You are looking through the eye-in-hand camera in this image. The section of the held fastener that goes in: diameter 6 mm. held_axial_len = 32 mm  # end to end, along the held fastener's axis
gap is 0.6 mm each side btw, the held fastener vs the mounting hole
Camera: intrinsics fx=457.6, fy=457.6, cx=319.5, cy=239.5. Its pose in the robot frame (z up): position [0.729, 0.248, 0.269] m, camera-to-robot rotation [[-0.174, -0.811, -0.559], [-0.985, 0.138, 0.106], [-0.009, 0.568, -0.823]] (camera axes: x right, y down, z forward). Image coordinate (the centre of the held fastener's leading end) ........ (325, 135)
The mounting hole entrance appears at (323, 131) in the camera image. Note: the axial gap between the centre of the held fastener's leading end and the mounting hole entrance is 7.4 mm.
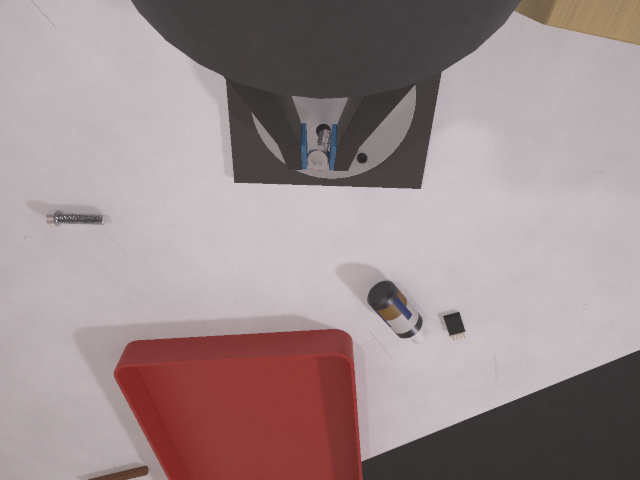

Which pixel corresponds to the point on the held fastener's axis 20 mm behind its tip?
(320, 150)
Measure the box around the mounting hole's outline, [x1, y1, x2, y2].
[315, 123, 331, 138]
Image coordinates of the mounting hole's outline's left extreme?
(315, 131)
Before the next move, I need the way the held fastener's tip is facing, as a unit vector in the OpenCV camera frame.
[0.11, -0.51, 0.85]
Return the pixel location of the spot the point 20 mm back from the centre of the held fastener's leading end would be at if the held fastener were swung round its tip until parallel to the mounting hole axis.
(325, 153)
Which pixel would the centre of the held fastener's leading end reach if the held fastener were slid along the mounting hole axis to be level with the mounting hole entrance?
(325, 129)
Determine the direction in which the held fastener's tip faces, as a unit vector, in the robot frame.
[-0.09, -0.09, -0.99]
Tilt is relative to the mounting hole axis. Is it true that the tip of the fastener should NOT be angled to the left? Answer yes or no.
no
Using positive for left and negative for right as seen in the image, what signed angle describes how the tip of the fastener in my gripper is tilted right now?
-6°
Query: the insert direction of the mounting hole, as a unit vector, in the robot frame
[0.00, 0.00, -1.00]
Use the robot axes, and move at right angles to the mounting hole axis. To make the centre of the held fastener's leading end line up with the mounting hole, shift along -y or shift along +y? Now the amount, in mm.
1 mm +y
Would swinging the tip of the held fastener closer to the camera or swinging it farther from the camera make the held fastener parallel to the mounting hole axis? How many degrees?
4 degrees closer
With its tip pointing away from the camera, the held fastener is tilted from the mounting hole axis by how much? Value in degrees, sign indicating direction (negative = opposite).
4
